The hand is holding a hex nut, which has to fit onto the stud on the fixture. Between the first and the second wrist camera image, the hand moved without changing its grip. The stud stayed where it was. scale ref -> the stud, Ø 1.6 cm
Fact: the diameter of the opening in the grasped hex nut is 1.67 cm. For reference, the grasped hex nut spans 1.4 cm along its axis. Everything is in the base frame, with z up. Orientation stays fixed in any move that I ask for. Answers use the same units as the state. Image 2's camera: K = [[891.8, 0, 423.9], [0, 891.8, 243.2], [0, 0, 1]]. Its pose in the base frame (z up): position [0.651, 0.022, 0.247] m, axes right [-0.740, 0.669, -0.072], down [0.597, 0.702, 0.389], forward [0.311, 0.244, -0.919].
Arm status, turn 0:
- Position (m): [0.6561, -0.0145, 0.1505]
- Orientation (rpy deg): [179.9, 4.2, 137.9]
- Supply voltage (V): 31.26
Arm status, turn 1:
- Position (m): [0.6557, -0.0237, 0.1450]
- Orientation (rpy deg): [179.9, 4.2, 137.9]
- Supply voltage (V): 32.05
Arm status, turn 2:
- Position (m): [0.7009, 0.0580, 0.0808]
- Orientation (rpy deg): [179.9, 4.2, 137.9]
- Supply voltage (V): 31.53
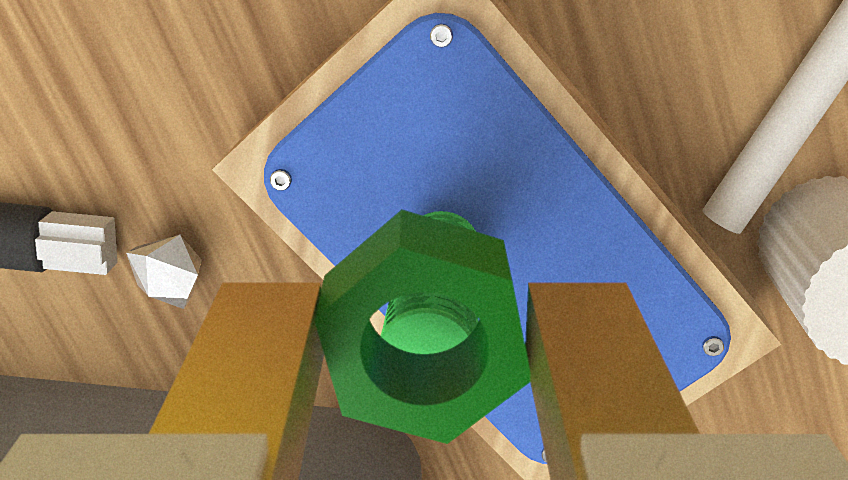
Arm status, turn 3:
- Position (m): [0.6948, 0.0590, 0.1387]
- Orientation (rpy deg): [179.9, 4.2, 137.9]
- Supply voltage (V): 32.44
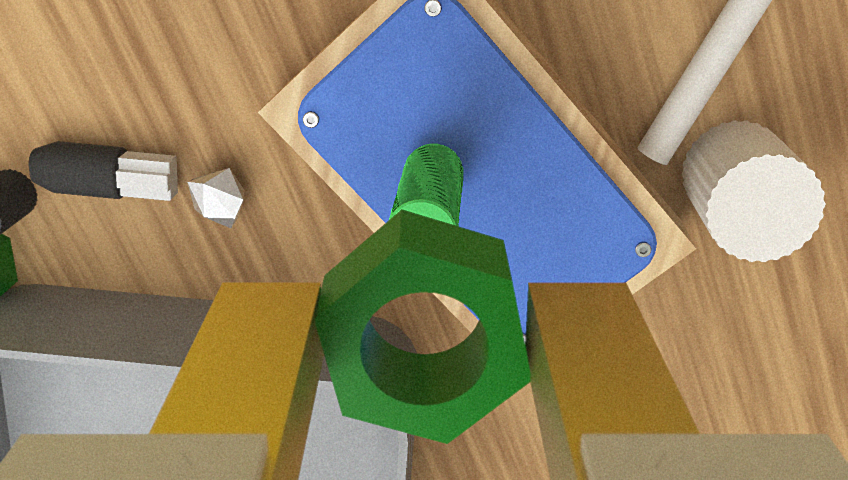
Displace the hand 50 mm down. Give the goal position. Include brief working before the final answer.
Now at [0.6948, 0.0590, 0.1387]
Move by [0.0000, 0.0000, -0.0500]
x: 0.6948 + 0.0000 = 0.6948
y: 0.0590 + 0.0000 = 0.0590
z: 0.1387 - 0.0500 = 0.0887
Final answer: [0.6948, 0.0590, 0.0887]
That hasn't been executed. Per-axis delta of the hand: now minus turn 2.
[-0.0061, 0.0010, 0.0579]
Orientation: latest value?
[179.9, 4.2, 137.9]
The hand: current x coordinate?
0.6948 m
